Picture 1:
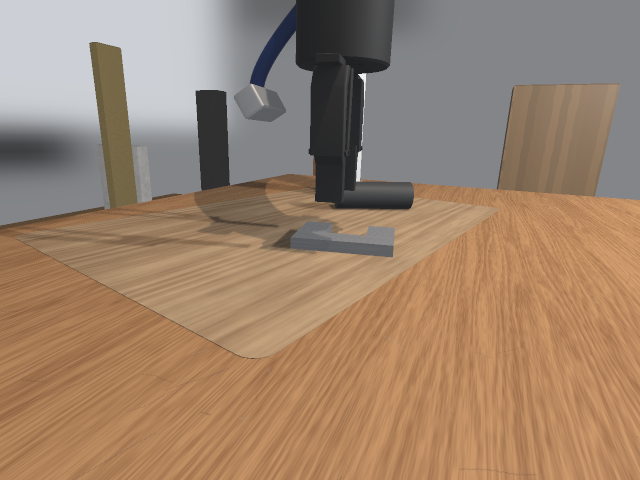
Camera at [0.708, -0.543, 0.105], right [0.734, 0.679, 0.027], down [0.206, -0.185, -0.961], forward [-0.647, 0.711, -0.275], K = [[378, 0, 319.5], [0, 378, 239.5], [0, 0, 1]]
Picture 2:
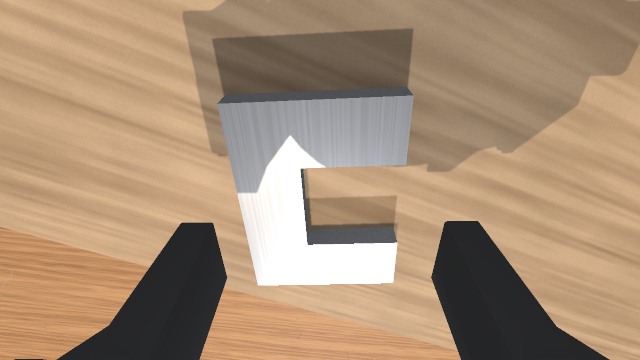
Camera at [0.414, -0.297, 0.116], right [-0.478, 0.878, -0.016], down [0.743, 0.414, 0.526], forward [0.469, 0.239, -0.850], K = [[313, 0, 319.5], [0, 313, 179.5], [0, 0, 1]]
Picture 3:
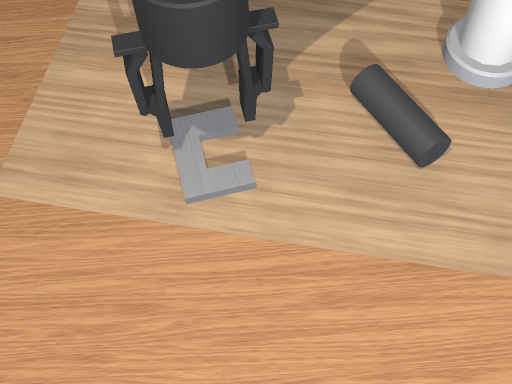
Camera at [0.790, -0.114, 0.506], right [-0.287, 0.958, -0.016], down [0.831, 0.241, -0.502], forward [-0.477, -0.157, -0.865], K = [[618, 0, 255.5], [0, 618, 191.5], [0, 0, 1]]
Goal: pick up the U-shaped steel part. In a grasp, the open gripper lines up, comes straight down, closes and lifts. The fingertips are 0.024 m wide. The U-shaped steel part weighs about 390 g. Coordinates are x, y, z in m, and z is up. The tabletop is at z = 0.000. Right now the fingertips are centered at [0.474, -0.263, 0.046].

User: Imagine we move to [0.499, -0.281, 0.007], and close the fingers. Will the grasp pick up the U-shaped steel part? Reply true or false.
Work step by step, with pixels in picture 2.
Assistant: Open fingertips: [188, 208] and [339, 207]
Their height above the table: 0.007 m
Way in: clear.
The fingers overlap it by 0.004 m from their tips.
Width at the pads: 0.026 m
Once gripped, the pads press on it head-on.
Weight: about 390 g
Center of mass: [310, 202], 0.016 m horizontally from the middle of where it's gripped
The pads can hold that.
Answer: true

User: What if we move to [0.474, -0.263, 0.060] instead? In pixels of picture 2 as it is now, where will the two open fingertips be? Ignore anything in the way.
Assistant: [206, 290] and [453, 290]

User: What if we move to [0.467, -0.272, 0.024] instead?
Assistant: [219, 183] and [409, 181]

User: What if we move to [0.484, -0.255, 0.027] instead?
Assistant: [245, 239] and [420, 238]

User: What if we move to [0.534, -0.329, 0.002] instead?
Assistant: [70, 215] and [210, 214]

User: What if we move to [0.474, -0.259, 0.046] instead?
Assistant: [232, 256] and [447, 256]
